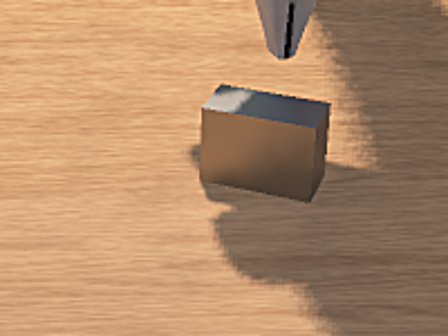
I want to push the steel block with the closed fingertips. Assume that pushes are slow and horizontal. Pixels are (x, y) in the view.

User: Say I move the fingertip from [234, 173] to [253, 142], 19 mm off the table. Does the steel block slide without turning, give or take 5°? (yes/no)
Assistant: no
